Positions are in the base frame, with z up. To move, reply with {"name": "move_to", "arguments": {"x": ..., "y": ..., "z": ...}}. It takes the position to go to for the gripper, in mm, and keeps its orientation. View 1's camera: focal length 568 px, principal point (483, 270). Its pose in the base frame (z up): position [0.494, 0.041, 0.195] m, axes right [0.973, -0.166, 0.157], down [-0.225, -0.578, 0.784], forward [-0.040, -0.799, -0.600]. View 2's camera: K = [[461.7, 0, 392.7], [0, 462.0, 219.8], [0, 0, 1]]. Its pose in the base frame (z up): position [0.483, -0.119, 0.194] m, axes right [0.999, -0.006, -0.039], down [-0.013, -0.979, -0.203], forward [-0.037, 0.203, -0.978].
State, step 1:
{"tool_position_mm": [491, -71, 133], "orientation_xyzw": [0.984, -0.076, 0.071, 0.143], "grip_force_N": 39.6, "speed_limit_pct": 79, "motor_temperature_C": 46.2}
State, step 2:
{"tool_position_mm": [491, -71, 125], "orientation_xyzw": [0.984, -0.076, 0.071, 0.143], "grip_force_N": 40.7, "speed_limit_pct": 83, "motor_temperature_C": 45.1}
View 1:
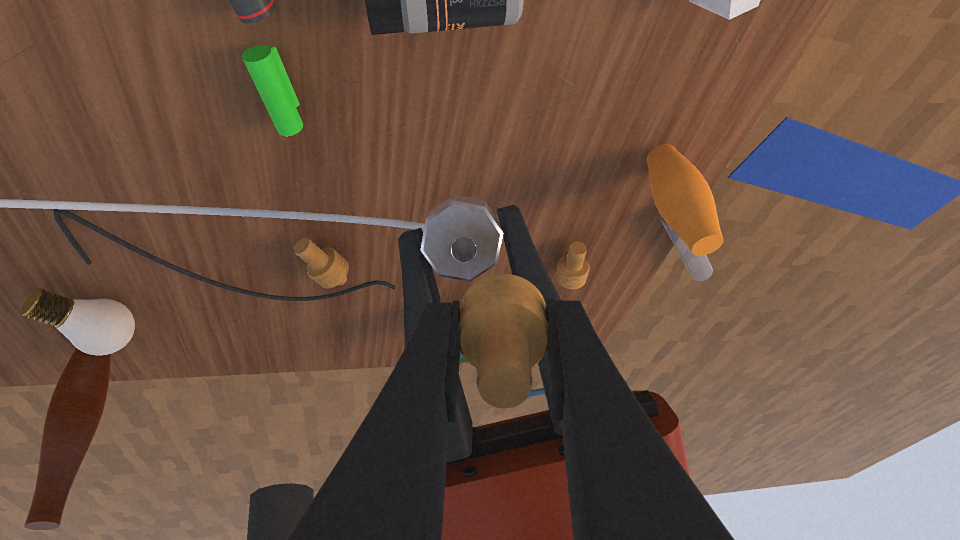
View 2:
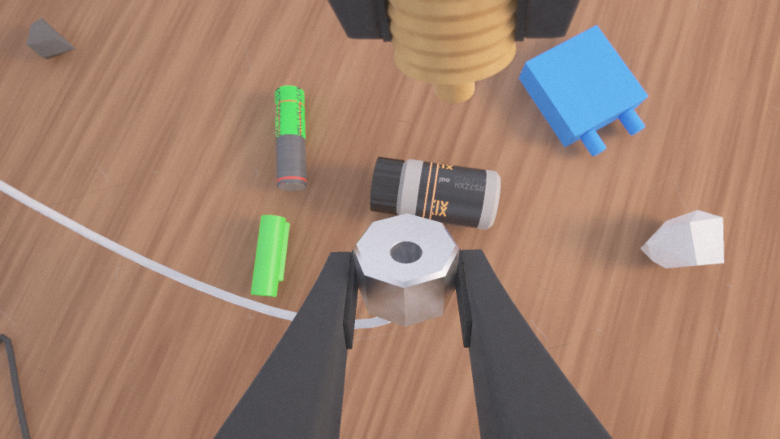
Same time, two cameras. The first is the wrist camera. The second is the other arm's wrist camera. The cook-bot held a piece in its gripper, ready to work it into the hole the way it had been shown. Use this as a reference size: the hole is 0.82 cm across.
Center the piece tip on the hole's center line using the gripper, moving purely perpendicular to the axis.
{"name": "move_to", "arguments": {"x": 481, "y": -68, "z": 122}}
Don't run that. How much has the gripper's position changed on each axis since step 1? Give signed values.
[0, 0, -8]
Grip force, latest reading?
40.7 N
